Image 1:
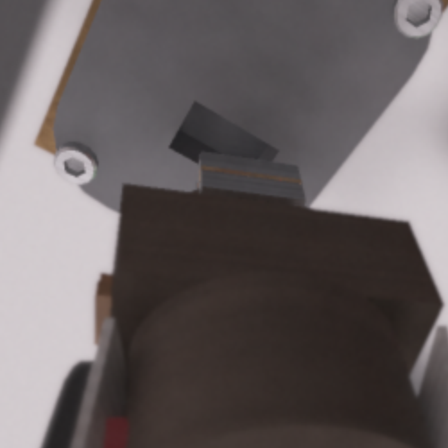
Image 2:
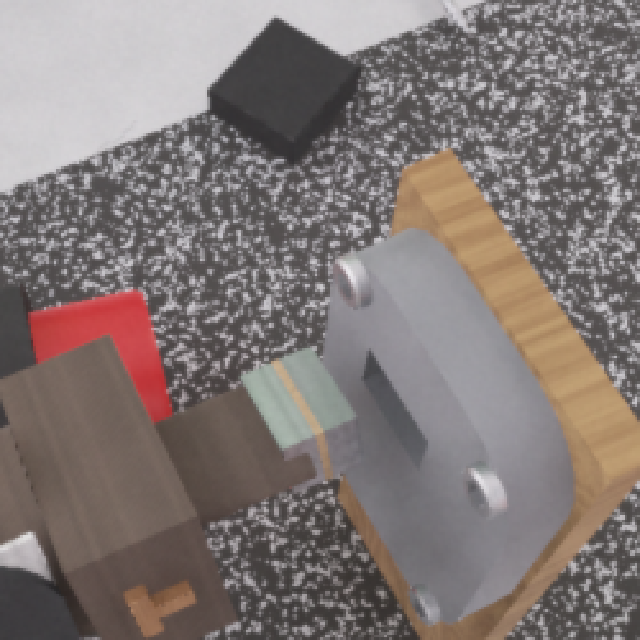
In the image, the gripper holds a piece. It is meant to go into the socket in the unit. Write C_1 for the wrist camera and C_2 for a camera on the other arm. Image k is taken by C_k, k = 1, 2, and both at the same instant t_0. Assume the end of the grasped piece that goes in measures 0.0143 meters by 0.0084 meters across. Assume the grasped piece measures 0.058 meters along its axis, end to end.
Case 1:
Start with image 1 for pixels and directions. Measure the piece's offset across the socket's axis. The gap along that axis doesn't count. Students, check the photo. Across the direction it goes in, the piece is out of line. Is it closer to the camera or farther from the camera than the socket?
Farther
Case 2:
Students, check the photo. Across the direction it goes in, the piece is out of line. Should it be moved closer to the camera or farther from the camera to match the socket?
Closer
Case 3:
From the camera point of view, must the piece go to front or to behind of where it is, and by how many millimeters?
To front, 2.0 mm
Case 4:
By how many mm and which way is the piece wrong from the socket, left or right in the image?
3.4 mm right
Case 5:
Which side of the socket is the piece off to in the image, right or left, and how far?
Right, 3.4 mm
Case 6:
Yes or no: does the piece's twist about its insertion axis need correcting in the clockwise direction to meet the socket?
Yes
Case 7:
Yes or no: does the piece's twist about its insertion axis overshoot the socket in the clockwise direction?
No
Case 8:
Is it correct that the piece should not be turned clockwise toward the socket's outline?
No
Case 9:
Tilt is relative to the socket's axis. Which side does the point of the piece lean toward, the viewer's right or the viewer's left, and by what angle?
The viewer's left, 5°
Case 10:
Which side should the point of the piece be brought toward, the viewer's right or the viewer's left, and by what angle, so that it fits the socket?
The viewer's right, 5°
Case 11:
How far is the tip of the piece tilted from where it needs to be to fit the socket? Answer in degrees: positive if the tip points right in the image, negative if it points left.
-5°
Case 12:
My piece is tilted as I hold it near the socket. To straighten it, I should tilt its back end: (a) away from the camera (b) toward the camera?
a
